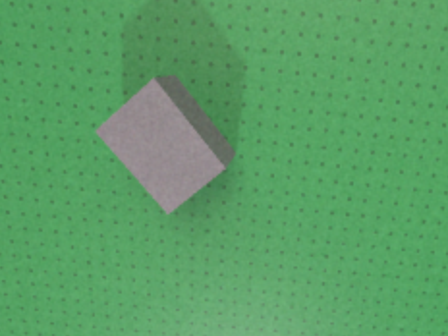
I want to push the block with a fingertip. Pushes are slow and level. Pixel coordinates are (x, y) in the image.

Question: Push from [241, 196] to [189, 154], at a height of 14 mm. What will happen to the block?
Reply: It slides along with almost no turn.
